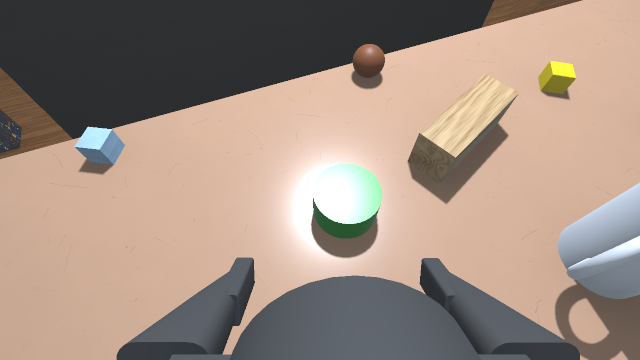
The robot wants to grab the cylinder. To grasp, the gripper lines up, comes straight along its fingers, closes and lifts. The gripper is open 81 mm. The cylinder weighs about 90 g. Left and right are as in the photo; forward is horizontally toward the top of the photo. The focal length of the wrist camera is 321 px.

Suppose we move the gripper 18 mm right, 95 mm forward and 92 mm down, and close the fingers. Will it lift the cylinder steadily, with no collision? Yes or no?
Yes

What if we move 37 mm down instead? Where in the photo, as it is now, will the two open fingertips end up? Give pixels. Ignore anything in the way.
[264, 289] and [402, 289]

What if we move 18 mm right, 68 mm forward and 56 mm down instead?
[301, 201] and [409, 201]

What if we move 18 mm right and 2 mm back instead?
[290, 275] and [457, 275]

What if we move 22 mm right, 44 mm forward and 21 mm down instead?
[303, 209] and [434, 210]
